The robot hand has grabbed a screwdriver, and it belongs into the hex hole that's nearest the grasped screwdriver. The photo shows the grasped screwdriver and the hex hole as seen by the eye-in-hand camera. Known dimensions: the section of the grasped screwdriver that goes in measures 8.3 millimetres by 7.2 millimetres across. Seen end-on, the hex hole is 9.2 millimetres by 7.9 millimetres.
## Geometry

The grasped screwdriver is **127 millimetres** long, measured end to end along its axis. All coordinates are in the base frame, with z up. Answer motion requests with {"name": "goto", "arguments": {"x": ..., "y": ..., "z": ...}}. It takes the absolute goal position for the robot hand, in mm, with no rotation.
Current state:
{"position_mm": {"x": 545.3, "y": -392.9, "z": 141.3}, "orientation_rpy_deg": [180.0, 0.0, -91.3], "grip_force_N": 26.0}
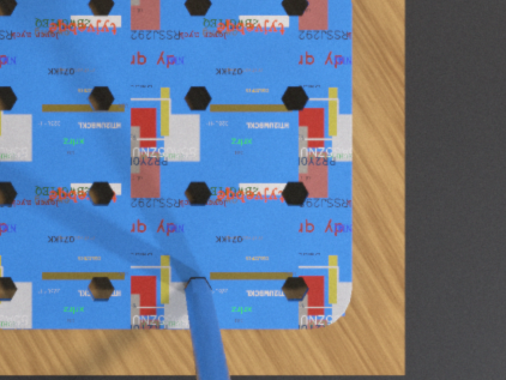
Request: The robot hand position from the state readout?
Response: {"x": 545.3, "y": -392.9, "z": 141.3}
